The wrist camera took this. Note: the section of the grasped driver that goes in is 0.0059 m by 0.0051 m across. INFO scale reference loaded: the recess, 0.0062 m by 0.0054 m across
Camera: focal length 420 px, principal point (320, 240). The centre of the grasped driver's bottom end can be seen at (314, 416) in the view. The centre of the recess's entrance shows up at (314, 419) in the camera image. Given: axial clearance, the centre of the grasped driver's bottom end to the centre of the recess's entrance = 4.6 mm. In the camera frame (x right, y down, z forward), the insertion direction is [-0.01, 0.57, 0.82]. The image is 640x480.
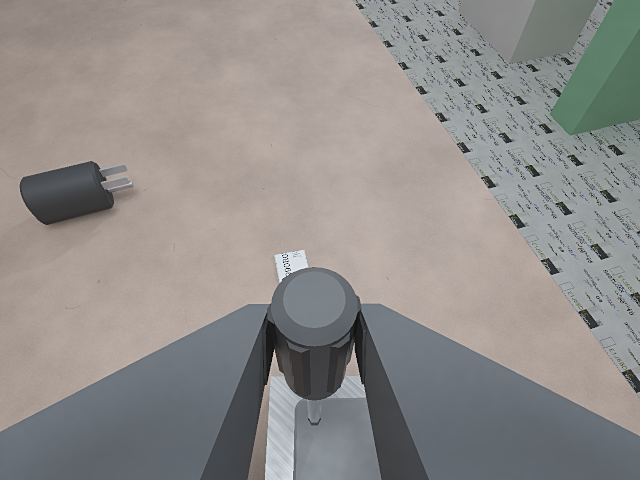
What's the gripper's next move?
It's lined up and straight, so push it straight in.
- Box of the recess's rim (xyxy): [308, 413, 320, 425]
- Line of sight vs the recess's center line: 11°
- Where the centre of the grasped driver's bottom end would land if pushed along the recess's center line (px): (314, 419)
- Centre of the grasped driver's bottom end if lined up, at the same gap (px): (314, 417)
